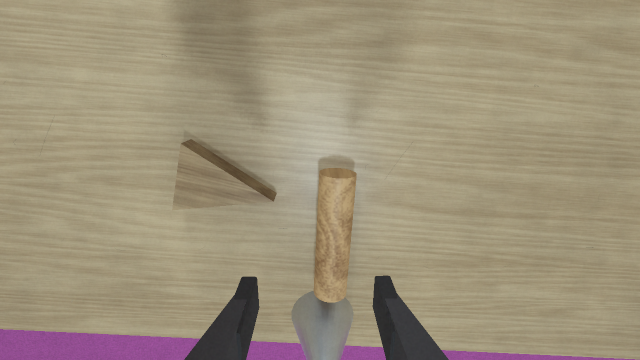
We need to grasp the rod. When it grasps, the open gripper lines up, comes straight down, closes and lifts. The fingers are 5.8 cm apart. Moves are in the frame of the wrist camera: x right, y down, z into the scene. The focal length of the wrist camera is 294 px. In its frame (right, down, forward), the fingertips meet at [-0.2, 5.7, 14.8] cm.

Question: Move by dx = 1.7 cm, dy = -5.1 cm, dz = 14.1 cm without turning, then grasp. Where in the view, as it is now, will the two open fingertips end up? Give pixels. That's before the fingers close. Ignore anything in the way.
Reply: [305, 185] and [364, 185]

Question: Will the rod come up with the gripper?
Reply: Yes
